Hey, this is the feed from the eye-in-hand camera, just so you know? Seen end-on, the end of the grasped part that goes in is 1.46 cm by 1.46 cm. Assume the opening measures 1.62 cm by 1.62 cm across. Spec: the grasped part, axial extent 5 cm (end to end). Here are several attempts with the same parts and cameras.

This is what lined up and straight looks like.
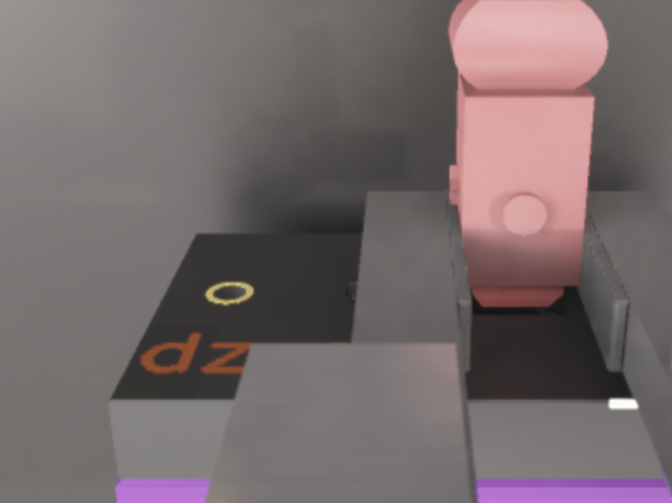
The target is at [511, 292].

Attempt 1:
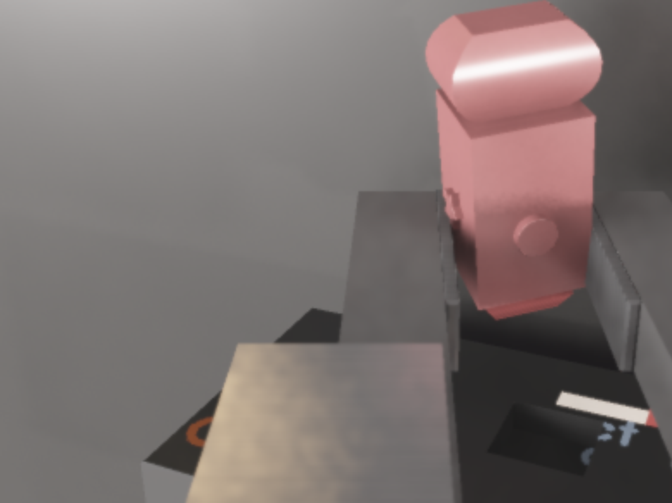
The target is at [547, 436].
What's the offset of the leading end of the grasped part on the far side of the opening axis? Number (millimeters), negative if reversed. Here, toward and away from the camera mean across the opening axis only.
10.5
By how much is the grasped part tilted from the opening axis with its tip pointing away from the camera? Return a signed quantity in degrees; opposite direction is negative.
10
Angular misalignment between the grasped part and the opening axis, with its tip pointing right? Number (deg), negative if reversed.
3
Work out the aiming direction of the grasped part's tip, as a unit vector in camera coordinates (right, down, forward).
[0.08, 0.84, 0.53]

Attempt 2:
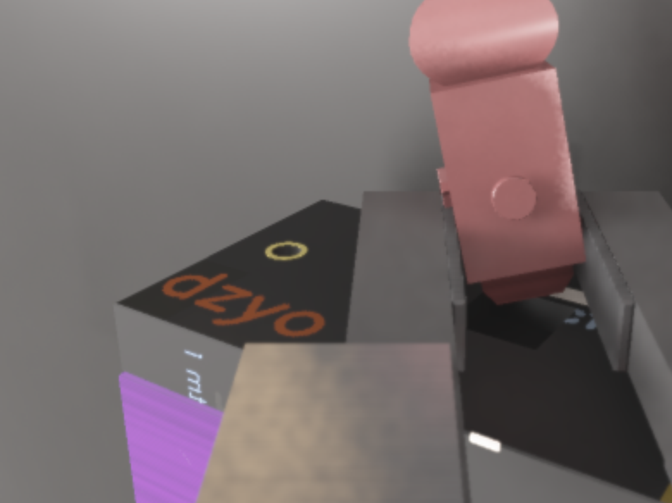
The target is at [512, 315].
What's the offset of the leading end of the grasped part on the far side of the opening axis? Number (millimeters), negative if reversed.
4.2
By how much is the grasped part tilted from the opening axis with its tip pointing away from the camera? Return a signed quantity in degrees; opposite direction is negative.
-6
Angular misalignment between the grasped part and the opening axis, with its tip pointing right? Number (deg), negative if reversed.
12
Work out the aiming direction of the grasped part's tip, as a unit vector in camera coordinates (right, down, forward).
[0.20, 0.95, 0.26]

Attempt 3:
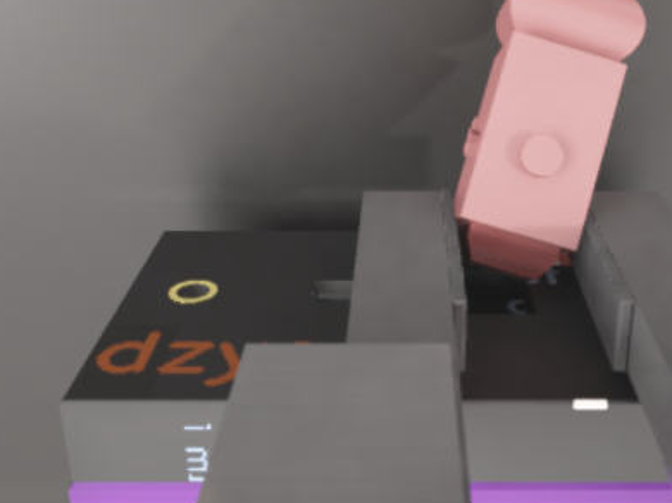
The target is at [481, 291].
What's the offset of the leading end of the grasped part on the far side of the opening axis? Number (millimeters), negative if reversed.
-0.3
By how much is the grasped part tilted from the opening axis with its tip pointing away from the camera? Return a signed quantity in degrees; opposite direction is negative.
-29
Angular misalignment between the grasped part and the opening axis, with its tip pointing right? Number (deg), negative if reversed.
-13
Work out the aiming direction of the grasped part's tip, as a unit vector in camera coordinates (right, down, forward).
[-0.28, 0.96, -0.09]

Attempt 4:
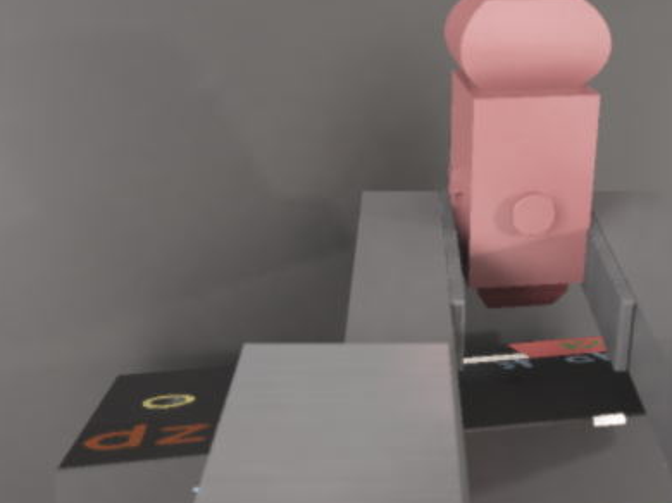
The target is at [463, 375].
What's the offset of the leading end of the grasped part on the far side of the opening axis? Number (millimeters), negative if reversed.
4.0
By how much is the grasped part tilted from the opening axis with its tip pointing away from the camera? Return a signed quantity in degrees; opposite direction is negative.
20
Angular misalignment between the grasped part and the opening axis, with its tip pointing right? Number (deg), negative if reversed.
-4
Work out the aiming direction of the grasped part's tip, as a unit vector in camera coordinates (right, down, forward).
[0.00, 0.92, 0.38]

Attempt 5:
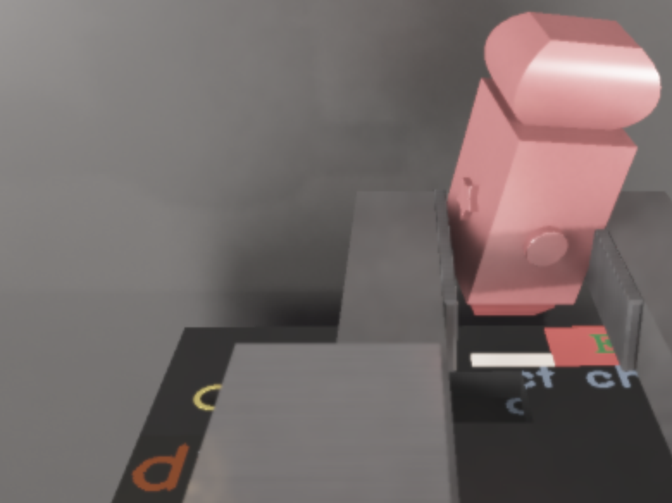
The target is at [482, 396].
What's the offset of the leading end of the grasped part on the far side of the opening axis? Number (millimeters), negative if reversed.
1.2
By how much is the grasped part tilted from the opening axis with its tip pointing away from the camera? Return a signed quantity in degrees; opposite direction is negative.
11
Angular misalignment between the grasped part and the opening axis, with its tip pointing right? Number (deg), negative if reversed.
-13
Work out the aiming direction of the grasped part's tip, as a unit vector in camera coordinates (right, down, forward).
[-0.20, 0.80, 0.56]

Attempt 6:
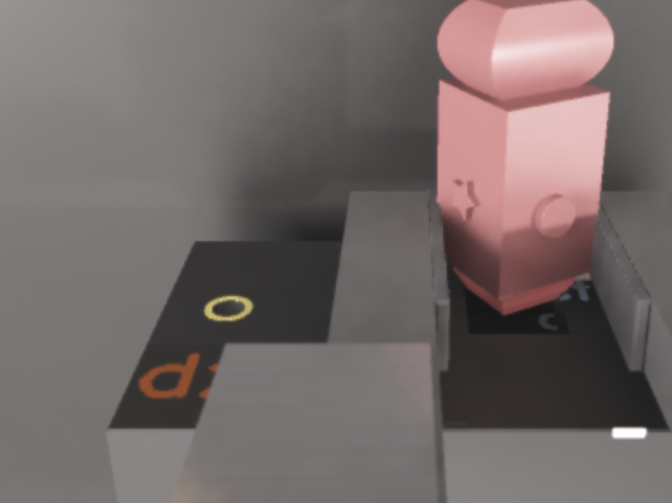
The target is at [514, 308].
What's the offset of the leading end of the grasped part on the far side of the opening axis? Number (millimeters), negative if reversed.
3.1
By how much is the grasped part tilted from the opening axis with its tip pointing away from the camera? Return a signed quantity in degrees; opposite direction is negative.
0
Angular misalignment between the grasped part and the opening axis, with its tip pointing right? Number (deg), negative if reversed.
0
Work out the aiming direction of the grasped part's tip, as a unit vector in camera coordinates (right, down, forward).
[0.00, 0.91, 0.42]

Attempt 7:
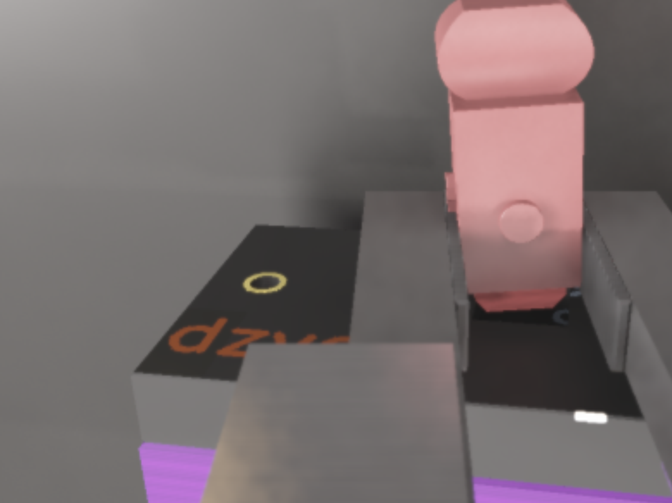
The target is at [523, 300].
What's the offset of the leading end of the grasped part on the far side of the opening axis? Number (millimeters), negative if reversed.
-5.0
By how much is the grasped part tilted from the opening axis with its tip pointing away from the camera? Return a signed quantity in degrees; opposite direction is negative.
2
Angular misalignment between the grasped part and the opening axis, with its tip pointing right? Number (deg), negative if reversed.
2
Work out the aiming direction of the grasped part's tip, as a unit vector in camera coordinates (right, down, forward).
[0.07, 0.90, 0.43]
